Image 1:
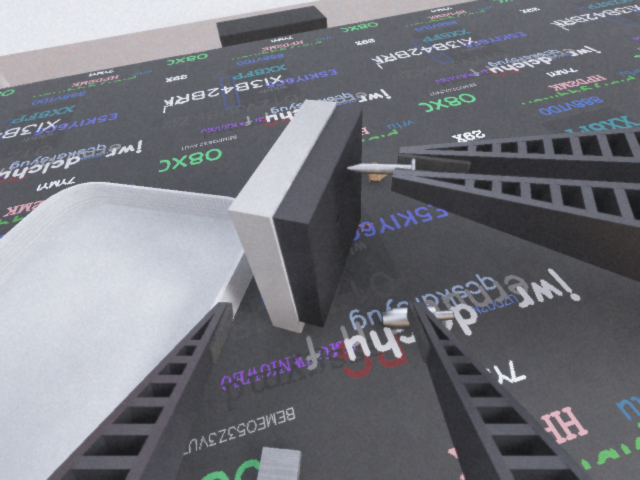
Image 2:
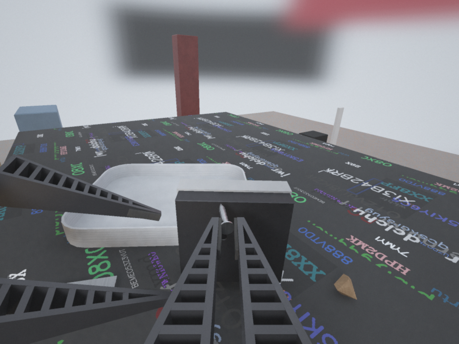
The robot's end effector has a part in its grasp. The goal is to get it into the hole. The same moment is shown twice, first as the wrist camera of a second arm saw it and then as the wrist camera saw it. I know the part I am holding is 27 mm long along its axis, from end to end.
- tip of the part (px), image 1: (347, 168)
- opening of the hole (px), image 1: (338, 219)
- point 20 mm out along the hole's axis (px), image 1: (377, 225)
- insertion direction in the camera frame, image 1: [-0.95, -0.18, 0.26]
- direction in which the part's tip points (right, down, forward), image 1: [-0.99, -0.07, 0.16]
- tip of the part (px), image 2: (220, 204)
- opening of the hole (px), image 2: (223, 236)
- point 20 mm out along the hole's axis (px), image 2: (222, 255)
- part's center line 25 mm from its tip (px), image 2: (226, 226)
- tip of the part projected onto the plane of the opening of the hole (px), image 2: (221, 199)
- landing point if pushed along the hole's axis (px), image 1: (333, 166)
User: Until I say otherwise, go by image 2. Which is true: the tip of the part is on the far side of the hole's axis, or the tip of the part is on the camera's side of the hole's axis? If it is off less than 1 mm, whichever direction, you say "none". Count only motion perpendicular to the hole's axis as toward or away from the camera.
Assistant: camera's side
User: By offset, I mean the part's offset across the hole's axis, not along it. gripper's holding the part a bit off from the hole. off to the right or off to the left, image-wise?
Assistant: to the left
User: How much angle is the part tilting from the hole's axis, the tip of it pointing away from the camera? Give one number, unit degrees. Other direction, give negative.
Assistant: -0.1
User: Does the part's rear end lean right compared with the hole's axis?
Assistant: yes
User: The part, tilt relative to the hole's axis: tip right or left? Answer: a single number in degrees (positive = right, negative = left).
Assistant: -9.3
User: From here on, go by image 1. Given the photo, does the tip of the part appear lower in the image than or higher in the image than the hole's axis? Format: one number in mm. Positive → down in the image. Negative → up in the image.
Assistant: -24
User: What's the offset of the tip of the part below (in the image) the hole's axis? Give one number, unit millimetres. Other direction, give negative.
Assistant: -24
